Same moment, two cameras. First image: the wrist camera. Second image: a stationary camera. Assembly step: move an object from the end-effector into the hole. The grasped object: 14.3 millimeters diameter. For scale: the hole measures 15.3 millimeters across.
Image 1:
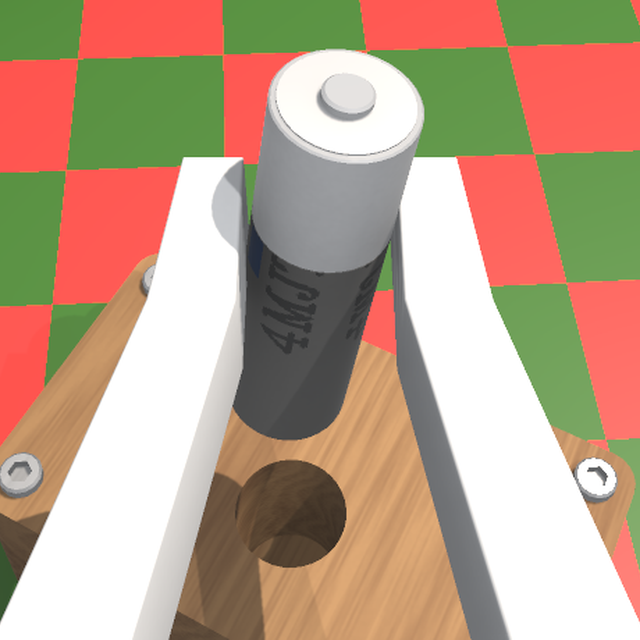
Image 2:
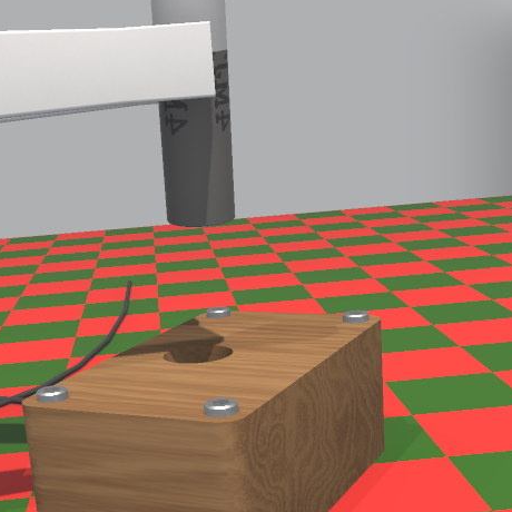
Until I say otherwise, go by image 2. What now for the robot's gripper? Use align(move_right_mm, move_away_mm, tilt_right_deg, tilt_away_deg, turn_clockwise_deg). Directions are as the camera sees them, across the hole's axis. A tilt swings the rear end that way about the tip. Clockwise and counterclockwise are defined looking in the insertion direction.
align(-3.0, -0.7, -1, 6, 0)
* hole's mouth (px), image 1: (290, 512)
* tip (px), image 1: (286, 387)
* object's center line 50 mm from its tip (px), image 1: (347, 100)
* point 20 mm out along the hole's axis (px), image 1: (291, 444)
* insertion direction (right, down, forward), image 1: [-0.02, 0.67, 0.74]
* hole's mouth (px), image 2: (198, 354)
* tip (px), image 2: (201, 220)
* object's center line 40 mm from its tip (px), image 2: (188, 16)
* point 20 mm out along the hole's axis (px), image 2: (190, 262)
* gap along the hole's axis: 28.6 mm
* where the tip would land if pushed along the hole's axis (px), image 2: (211, 352)
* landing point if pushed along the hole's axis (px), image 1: (285, 491)
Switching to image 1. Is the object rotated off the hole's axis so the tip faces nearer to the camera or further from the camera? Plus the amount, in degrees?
nearer, 1 degree
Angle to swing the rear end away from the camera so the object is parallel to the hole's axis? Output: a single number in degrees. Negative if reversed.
-1
